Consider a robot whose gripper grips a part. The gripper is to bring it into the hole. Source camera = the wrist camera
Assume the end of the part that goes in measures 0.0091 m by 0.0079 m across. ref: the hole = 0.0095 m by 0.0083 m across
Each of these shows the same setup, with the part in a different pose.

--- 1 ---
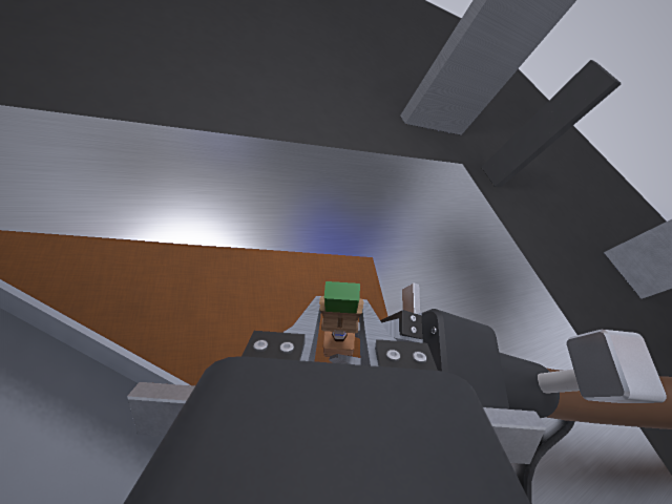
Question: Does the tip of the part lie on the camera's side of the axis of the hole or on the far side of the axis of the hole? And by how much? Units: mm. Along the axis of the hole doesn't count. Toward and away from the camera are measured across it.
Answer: 0.0 mm
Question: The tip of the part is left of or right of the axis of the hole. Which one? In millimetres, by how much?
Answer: left, 0.1 mm
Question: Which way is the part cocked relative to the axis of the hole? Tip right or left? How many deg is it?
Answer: 0°
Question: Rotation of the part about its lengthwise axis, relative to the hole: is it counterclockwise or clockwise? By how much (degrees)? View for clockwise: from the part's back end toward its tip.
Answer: 0°
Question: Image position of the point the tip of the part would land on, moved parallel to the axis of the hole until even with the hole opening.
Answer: [339, 334]
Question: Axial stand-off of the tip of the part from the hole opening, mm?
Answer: 3.2 mm

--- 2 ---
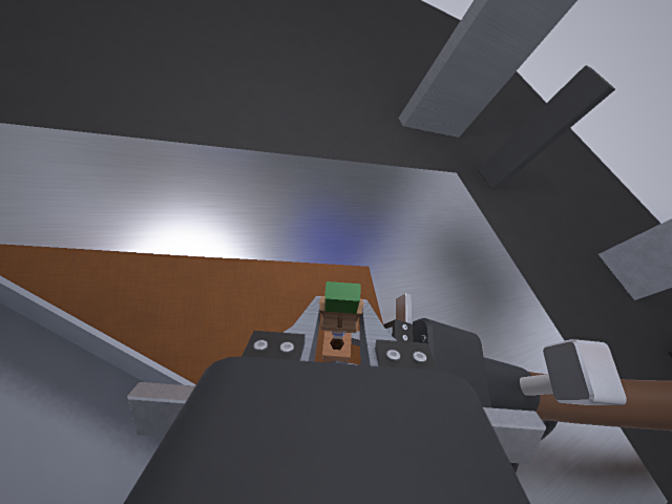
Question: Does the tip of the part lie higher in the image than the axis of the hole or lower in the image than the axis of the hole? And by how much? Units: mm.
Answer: 0.0 mm
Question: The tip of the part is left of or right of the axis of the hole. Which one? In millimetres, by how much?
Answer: 0.0 mm
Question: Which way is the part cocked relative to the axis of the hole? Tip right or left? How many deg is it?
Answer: 0°
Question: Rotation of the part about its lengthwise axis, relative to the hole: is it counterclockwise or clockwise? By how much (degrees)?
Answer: 0°
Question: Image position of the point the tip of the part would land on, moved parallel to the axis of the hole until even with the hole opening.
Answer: [337, 343]
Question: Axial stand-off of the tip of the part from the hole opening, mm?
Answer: Hard to tell from nearly end-on: roughly 12 to 33 mm. A look from the side would settle it.

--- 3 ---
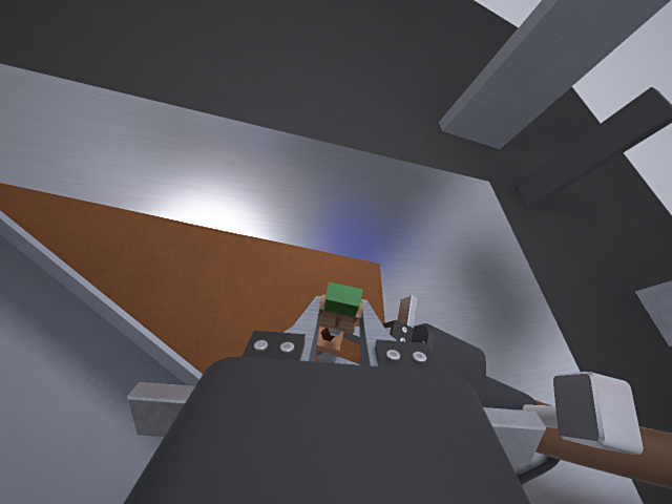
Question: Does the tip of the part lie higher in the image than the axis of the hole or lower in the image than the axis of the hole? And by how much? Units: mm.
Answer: lower, 0.7 mm
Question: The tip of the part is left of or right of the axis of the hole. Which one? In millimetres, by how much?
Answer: right, 4.2 mm
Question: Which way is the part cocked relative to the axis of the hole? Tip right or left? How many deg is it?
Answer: left, 1°
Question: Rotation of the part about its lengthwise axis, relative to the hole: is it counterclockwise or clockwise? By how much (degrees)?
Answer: counterclockwise, 1°
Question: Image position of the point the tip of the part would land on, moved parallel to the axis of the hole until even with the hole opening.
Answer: [335, 335]
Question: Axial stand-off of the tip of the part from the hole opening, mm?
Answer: Hard to tell from nearly end-on: roughly 0 to 20 mm. A look from the side would settle it.
